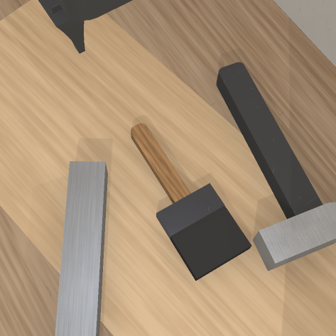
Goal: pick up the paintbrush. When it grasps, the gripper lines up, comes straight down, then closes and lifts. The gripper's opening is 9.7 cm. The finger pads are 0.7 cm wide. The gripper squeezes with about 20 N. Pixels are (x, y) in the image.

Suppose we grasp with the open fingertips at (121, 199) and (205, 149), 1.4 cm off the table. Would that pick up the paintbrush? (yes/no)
no
